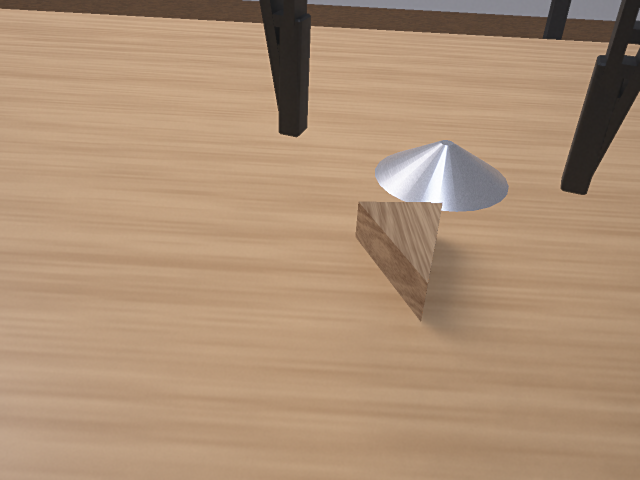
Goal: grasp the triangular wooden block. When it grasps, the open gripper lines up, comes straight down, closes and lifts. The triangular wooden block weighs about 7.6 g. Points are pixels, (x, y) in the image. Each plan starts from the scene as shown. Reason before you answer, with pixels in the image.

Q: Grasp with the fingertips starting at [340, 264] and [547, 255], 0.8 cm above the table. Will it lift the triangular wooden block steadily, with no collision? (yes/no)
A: Way in: clear.
The fingers overlap it by 0.8 cm from their tips.
Width at the pads: 1.5 cm
Once gripped, the pads press on it about 20° from head-on.
Weight: about 7.6 g
Center of mass: [406, 244], 1.0 cm horizontally from the middle of where it's gripped
The pads can hold that.
Answer: yes

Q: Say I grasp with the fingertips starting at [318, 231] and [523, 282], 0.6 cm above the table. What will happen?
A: Way in: clear.
The fingers overlap it by 1.0 cm from their tips.
Width at the pads: 2.3 cm
Once gripped, the pads press on it about 20° from head-on.
Weight: about 7.6 g
Center of mass: [406, 244], 0.3 cm horizontally from the middle of where it's gripped
The pads can hold that.
Answer: It's held firmly, and lifts cleanly.
